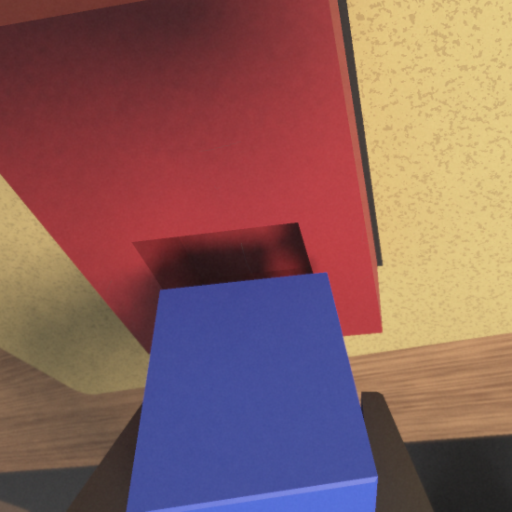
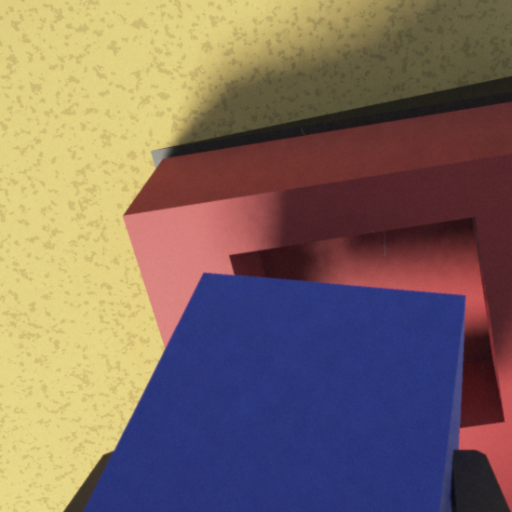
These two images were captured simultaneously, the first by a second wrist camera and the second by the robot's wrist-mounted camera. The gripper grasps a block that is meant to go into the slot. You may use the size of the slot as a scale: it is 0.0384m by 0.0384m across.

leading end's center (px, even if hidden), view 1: [252, 338]
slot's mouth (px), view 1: [238, 284]
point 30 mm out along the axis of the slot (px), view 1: [222, 397]
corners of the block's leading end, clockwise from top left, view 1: [163, 290], [324, 272], [326, 377], [190, 395]
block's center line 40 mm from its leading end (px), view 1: [262, 501]
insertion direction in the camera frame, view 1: [0.00, -0.75, 0.66]
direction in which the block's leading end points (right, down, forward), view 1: [-0.15, -0.58, 0.80]
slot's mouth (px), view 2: [373, 342]
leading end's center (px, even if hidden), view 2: [339, 374]
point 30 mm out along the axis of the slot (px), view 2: [368, 465]
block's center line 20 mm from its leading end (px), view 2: [308, 489]
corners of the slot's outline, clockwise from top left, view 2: [228, 255], [475, 216], [505, 422], [282, 452]
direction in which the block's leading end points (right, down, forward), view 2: [0.15, -0.59, 0.80]
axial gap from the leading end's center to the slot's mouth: 13.6 mm
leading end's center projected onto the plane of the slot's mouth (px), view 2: [344, 326]
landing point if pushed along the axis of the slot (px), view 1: [257, 291]
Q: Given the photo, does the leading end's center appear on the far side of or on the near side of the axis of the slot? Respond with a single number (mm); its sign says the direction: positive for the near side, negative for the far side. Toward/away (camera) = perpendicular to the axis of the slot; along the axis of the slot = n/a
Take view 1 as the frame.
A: -2.2
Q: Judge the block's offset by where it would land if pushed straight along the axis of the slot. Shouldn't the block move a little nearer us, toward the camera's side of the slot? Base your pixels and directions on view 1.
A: Yes
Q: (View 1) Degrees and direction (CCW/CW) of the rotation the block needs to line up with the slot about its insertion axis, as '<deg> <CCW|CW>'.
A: 10 CCW
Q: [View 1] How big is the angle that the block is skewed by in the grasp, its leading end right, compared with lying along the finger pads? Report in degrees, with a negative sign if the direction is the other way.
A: -9
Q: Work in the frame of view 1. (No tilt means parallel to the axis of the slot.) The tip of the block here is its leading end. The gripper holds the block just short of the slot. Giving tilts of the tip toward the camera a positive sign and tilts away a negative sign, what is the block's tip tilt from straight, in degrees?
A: -14°
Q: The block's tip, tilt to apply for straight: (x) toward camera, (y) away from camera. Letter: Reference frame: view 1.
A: x
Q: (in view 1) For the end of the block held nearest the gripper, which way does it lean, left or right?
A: right
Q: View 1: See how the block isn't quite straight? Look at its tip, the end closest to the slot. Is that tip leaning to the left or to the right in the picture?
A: Left
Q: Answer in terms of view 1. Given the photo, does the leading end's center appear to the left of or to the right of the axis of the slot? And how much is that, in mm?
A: right, 5.0 mm
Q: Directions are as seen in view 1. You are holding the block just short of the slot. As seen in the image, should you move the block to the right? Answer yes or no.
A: No
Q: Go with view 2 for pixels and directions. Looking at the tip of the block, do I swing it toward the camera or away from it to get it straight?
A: Away
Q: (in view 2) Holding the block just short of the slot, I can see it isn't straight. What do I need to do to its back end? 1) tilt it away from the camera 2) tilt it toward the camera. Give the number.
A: 2
